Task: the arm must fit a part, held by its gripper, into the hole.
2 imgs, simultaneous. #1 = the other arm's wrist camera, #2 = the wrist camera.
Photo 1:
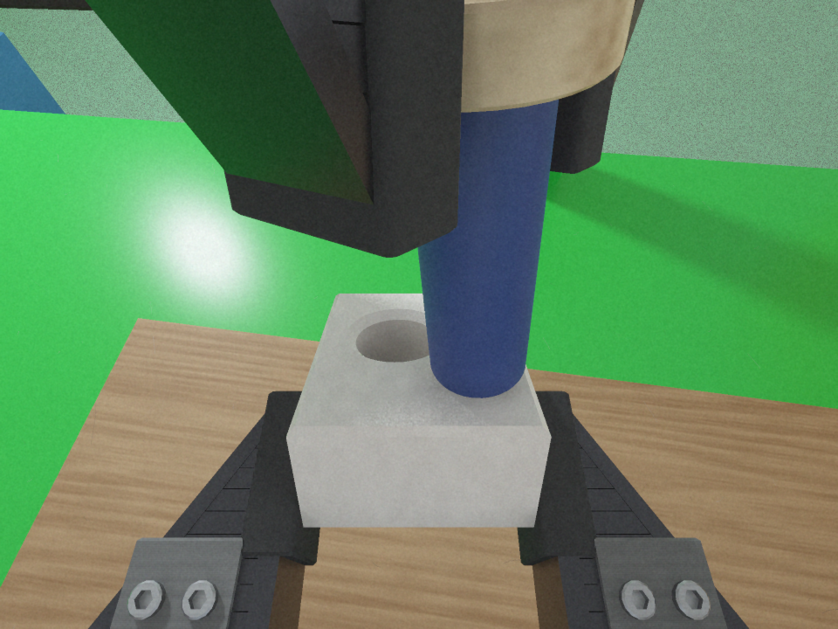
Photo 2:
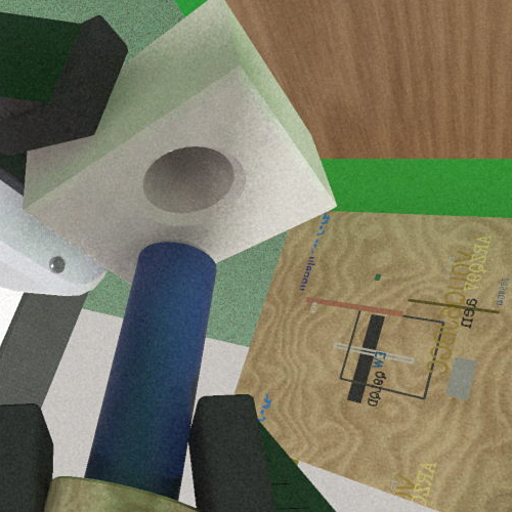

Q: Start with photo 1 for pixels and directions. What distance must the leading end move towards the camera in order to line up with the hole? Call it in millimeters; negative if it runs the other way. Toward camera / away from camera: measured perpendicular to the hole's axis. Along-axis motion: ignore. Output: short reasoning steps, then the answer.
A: Photo 1: leading end at [477, 358], hole at [396, 332]
Photo 2: leading end at [177, 264], hole at [189, 189]
Let g be the gap along the axis, d the offset away from photo 1's camera, and s the offset to the right in photo 1
s ≈ 15.2 mm
In photo 1 it looks -4.8 mm out along the axis: 0.85 g + 0.52 d - 0.05 s = -4.8
In photo 2 it looks -5.0 mm across the axis (right is positive): 0.91 d + 0.4 s = -5.0
Solving: g = 2.7 mm, d = -12.2 mm
So: -12.2
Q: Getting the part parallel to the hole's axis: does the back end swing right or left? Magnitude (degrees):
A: right, 4 deg
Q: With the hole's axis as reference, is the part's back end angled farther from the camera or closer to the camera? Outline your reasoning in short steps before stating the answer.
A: If it were straight, the part would be seen about 55° from end-on
It's seen about 39° from end-on
Its back end leans 55 - 39 = 16° closer to the camera, so its leading end points farther from the camera
So: closer
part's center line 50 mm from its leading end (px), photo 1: [479, 31]
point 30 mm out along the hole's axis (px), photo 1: [392, 182]
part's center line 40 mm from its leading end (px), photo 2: [137, 454]
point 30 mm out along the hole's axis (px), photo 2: [212, 331]
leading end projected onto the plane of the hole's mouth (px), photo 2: [175, 254]
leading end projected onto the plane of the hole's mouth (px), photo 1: [476, 370]
